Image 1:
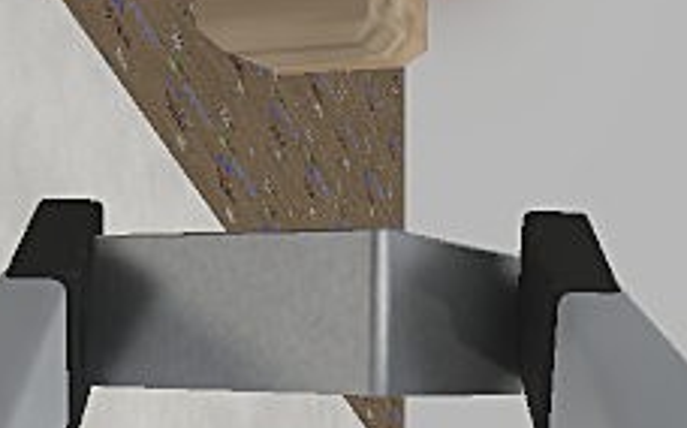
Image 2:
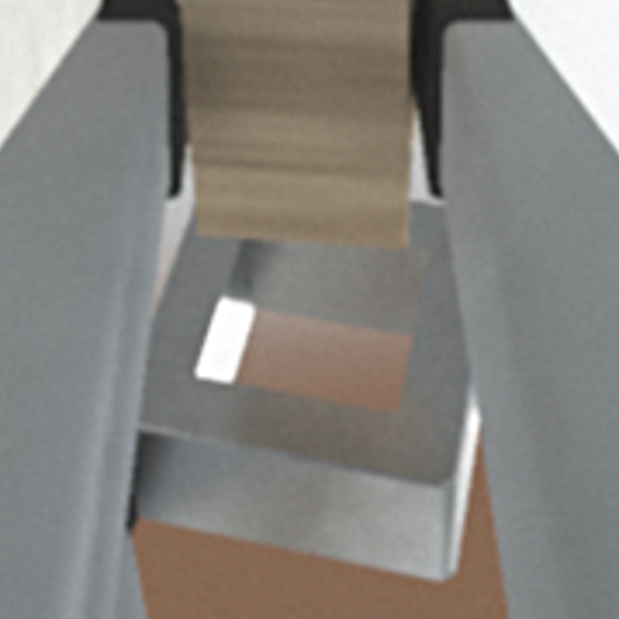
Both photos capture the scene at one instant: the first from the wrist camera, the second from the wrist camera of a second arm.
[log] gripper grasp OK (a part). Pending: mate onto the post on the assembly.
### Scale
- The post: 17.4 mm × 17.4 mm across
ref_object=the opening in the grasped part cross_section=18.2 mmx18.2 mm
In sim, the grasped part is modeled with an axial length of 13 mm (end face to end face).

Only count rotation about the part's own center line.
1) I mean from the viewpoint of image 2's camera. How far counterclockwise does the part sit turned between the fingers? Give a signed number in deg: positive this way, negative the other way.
-30

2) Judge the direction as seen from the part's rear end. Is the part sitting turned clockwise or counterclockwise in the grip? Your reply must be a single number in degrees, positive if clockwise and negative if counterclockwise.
-30
